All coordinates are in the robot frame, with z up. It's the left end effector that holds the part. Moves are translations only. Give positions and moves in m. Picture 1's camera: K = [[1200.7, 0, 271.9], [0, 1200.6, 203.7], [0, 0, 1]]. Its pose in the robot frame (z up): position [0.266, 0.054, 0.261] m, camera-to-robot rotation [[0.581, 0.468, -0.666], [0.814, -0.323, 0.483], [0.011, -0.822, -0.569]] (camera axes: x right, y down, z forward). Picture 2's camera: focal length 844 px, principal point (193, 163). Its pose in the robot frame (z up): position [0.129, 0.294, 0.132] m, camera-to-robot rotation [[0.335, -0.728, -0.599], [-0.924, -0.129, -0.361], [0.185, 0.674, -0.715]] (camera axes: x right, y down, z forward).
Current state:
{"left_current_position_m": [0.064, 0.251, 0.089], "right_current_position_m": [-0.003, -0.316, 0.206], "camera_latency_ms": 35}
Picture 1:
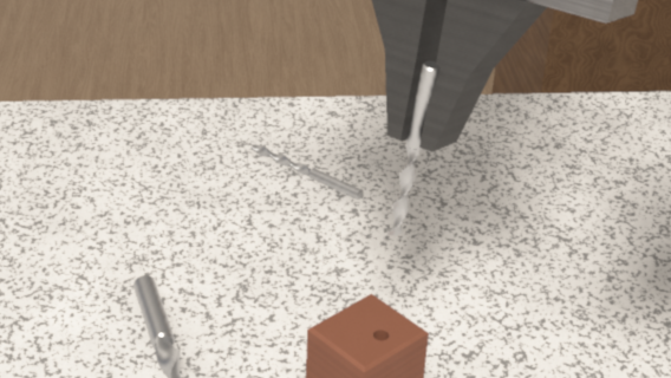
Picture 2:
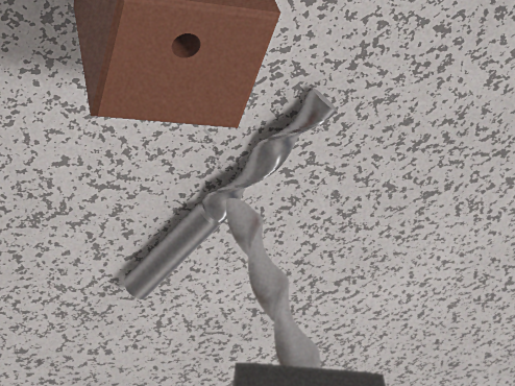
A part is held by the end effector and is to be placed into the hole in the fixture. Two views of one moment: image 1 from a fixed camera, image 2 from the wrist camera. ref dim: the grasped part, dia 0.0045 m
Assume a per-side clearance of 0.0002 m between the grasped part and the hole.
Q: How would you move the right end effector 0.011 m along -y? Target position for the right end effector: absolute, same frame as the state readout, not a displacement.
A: [-0.003, -0.327, 0.206]
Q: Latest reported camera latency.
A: 35 ms
